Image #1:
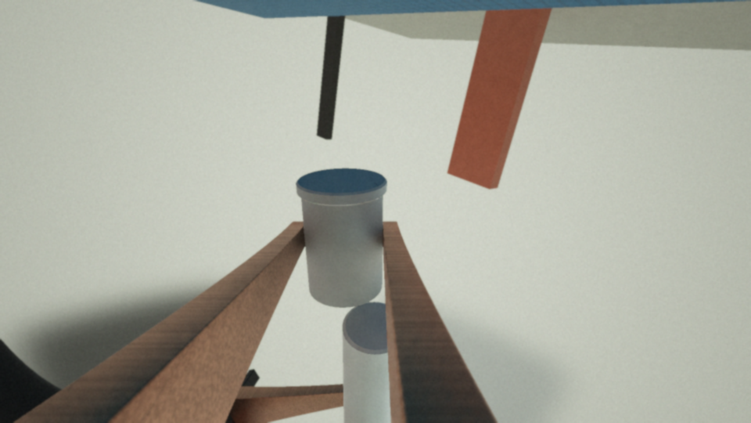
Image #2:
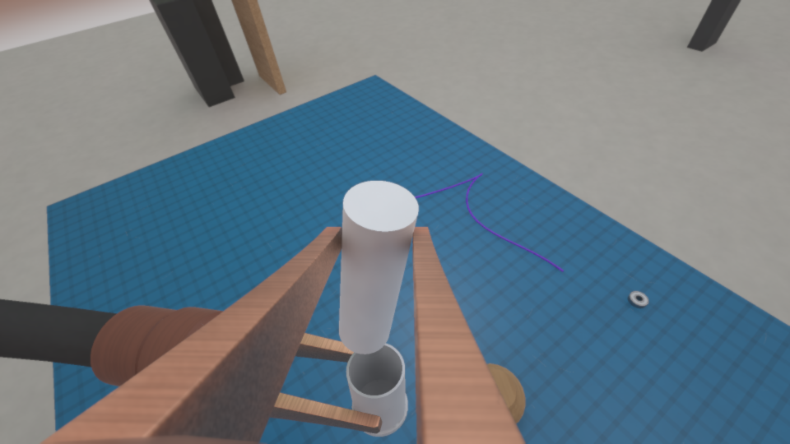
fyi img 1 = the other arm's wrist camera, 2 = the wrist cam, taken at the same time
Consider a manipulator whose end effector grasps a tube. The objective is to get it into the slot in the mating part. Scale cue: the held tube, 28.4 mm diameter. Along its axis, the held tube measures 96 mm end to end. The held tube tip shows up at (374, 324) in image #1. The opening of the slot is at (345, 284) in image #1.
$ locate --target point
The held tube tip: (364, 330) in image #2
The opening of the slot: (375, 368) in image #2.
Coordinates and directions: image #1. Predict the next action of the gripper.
Tilt the tube's tail end 10° closer to the camera, pivoting on its tip. Shift the tube 12.4 mm left and 10.3 mm farther from the camera. Then slide it straight in.

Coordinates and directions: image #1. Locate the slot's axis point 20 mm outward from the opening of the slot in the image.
(347, 320)

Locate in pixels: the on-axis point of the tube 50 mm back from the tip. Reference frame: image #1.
(370, 389)

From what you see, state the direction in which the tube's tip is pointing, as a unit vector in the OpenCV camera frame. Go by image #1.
[0.04, -0.85, -0.52]

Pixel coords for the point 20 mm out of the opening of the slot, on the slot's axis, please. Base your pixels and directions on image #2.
(373, 349)

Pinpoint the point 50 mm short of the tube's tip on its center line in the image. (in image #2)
(371, 277)

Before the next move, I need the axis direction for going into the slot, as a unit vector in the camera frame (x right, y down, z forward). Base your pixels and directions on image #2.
[0.03, 0.77, 0.64]

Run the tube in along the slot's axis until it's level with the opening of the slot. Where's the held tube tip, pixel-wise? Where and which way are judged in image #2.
(366, 344)

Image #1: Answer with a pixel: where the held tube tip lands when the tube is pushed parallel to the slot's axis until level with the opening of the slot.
(374, 297)

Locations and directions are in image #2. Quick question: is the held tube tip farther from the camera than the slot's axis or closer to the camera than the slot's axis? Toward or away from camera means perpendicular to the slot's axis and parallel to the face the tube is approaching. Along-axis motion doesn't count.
Farther

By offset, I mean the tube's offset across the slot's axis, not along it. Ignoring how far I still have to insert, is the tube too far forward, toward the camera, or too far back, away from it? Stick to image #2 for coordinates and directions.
It's too far back.
